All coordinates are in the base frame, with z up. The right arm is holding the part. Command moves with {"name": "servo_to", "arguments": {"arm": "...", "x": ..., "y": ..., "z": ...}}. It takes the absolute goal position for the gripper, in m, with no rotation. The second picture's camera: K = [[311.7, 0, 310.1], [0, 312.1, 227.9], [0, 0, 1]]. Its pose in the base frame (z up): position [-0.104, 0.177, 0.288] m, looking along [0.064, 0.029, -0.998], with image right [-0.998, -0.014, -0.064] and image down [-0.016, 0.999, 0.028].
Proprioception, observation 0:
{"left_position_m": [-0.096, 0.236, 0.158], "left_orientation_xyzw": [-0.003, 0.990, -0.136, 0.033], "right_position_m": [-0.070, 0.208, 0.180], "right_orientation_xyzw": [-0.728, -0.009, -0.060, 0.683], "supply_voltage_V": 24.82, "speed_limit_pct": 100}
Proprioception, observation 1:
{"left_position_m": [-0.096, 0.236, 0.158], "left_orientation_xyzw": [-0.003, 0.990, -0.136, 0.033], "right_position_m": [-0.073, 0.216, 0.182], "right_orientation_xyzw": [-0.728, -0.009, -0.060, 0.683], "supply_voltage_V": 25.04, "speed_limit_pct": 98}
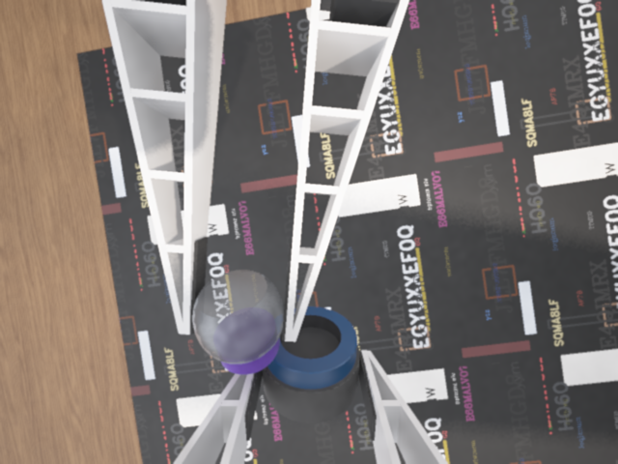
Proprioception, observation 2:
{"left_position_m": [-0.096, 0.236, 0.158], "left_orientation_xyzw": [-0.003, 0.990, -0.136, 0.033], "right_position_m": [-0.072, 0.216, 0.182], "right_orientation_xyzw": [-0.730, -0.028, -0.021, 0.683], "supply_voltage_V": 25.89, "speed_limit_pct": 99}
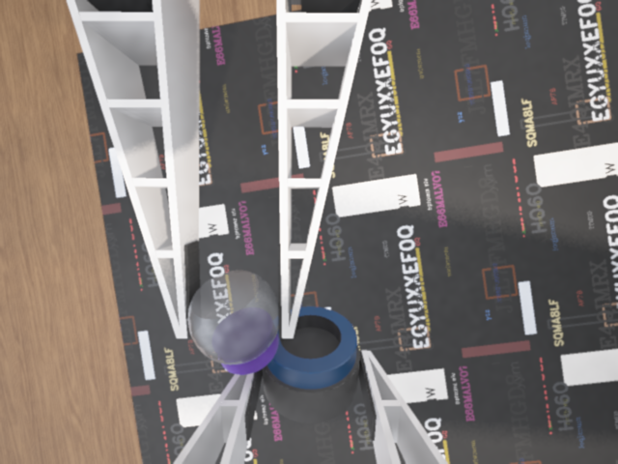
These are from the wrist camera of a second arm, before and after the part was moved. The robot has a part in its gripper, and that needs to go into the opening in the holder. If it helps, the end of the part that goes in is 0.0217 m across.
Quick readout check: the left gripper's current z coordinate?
0.158
